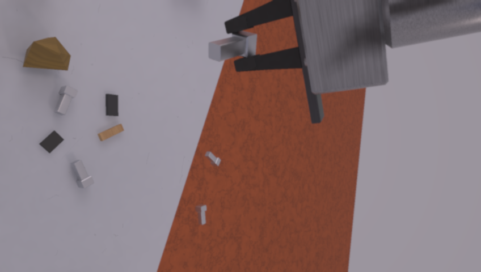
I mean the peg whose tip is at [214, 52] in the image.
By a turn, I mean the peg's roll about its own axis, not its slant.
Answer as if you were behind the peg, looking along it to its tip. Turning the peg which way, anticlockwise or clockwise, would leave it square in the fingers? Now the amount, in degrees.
21.5 degrees clockwise
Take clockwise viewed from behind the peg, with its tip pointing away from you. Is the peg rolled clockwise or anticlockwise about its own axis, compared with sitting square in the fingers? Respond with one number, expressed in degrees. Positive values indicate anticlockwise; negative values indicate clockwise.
21.5
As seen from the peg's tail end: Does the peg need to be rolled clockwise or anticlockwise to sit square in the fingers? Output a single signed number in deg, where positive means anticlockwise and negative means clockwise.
-21.5
